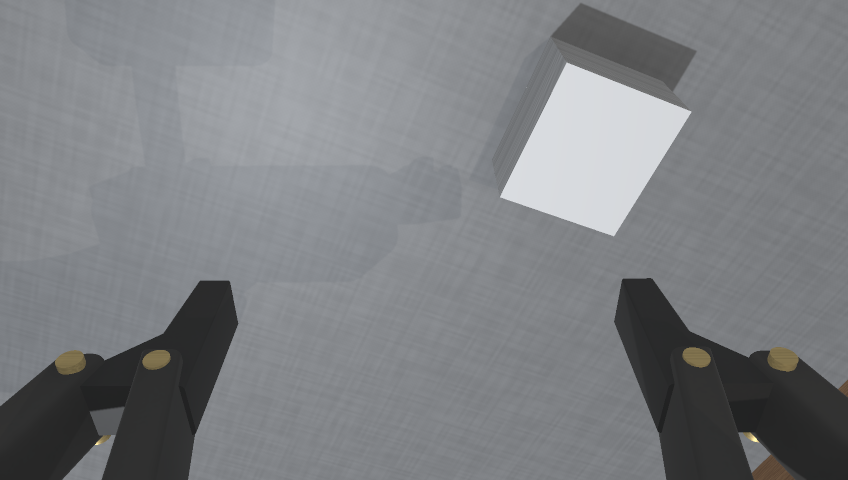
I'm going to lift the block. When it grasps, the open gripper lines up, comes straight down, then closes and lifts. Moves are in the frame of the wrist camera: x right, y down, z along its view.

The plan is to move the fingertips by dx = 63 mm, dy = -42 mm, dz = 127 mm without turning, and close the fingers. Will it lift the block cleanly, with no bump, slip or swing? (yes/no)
yes

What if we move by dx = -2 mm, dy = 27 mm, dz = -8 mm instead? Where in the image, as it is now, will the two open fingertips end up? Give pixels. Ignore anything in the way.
(214, 440) and (621, 439)

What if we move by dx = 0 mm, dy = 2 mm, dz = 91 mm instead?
(308, 283) and (541, 282)

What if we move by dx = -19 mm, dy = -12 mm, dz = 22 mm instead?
(181, 248) and (514, 246)

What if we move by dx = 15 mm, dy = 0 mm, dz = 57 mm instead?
(339, 285) and (613, 283)
